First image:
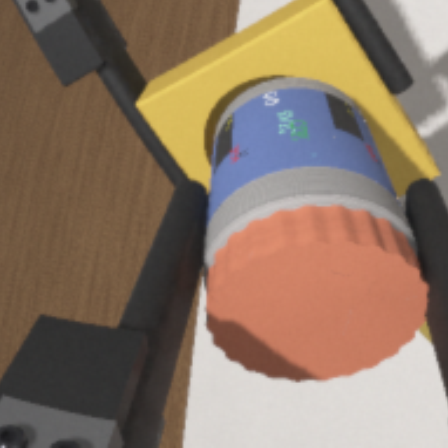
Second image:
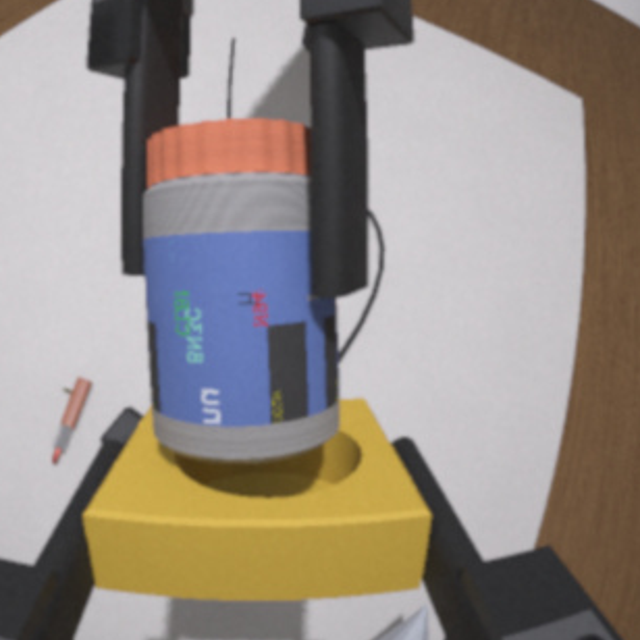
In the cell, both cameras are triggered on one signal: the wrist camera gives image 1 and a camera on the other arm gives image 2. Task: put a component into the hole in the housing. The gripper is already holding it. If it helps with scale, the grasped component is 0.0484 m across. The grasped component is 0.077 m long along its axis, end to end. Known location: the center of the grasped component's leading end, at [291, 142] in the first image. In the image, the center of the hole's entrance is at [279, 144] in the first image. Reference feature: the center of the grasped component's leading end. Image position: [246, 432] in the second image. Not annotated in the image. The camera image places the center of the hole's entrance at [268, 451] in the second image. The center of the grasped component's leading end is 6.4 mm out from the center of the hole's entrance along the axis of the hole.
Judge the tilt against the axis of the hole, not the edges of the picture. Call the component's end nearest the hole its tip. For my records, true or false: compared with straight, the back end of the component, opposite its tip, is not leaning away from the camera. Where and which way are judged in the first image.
False
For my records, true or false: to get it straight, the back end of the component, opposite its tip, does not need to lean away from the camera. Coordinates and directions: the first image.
True
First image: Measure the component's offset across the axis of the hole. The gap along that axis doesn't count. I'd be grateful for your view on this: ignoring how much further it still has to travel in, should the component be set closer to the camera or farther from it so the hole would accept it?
farther
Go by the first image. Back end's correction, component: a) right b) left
b
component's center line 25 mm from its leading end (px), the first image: [298, 186]
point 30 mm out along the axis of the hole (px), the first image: [276, 191]
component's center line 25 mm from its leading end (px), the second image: [242, 340]
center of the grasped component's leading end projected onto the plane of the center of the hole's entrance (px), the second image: [247, 453]
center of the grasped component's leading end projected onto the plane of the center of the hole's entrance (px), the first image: [291, 134]
